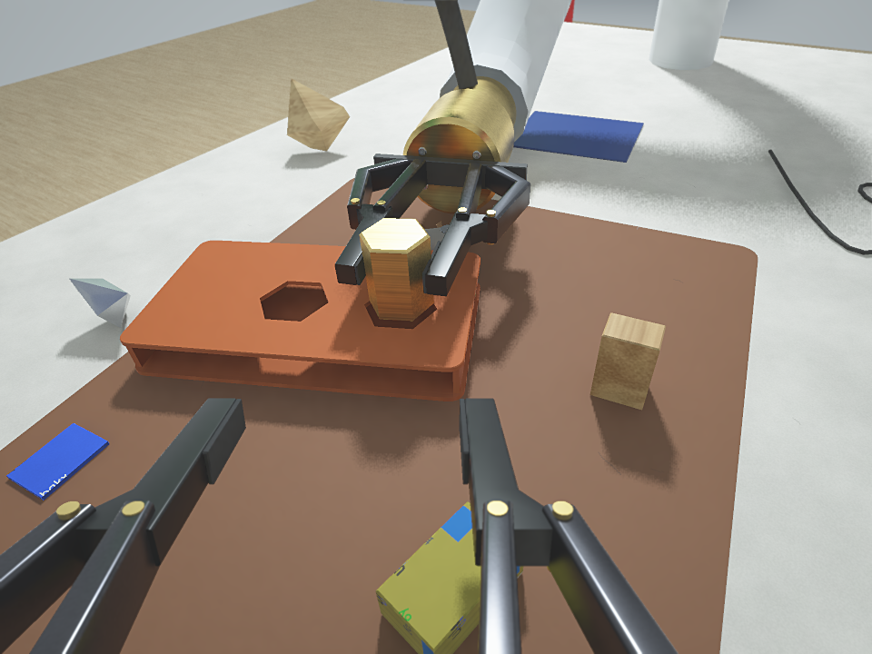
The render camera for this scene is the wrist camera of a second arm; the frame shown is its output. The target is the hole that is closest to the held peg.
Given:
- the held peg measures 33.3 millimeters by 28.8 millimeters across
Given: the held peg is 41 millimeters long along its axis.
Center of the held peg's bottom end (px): (401, 303)
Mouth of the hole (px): (400, 306)
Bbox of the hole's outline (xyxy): [365, 286, 435, 328]
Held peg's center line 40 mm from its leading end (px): (394, 235)
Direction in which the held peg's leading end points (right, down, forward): [0.04, 0.75, 0.66]

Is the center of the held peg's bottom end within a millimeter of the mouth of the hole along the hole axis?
Yes
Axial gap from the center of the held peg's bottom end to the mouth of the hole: 0.3 mm
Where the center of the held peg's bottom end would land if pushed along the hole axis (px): (401, 303)
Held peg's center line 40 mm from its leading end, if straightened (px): (394, 234)

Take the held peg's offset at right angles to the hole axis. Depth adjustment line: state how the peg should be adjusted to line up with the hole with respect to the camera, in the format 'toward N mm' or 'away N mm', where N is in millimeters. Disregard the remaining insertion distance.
toward 2.4 mm

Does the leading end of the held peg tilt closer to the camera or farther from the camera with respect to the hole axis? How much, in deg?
Farther, 1 degree

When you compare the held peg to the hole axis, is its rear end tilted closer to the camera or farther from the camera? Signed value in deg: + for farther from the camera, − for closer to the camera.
-1

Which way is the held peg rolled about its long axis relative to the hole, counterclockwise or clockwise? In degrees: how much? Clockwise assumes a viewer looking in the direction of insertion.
Counterclockwise, 1 degree

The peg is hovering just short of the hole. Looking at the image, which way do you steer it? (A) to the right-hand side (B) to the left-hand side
B

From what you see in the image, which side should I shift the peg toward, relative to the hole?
The left
